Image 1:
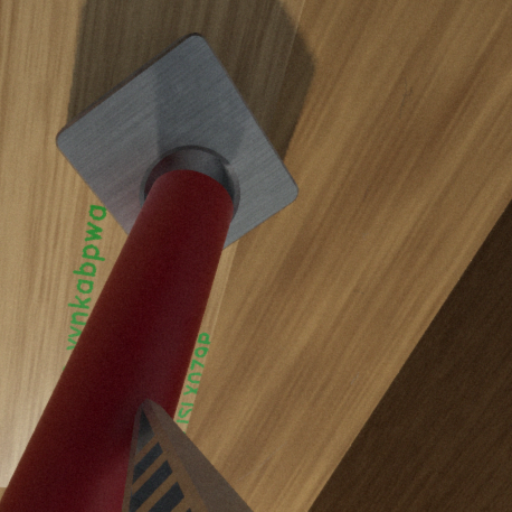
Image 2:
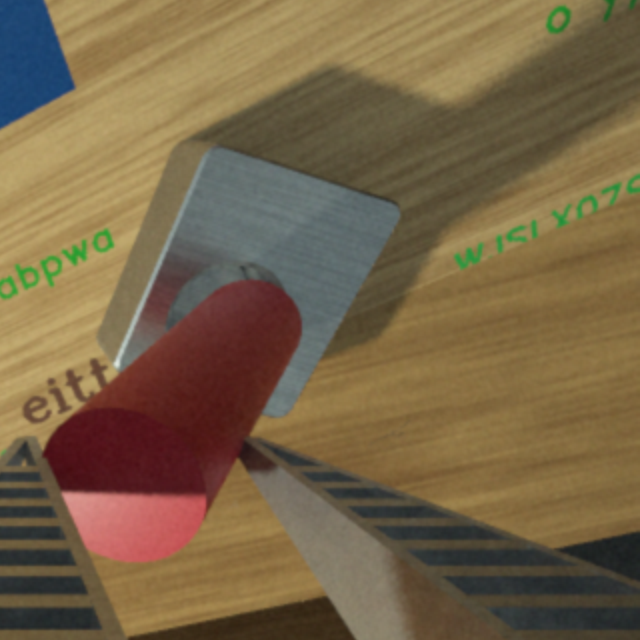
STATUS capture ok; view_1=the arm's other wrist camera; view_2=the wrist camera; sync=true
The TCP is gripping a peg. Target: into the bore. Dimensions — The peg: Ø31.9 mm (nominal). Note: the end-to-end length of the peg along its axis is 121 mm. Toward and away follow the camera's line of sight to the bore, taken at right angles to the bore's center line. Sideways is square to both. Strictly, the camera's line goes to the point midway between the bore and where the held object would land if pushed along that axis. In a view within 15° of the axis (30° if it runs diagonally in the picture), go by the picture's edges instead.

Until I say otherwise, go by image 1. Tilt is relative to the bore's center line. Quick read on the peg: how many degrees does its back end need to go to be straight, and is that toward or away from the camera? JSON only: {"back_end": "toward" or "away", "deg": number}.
{"back_end": "toward", "deg": 17.3}
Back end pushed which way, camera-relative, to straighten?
Toward the camera.
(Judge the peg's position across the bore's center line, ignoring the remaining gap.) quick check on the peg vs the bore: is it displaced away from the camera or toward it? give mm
toward the camera, 2 mm
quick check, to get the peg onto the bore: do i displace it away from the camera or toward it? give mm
away from the camera, 2 mm
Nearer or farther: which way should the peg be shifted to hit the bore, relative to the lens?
Farther
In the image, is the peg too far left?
Yes
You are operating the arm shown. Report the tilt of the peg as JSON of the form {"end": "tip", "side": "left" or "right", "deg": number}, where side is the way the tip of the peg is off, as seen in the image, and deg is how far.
{"end": "tip", "side": "right", "deg": 28.3}
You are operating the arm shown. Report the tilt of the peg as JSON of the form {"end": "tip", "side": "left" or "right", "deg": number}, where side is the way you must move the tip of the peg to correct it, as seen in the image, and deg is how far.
{"end": "tip", "side": "left", "deg": 28.3}
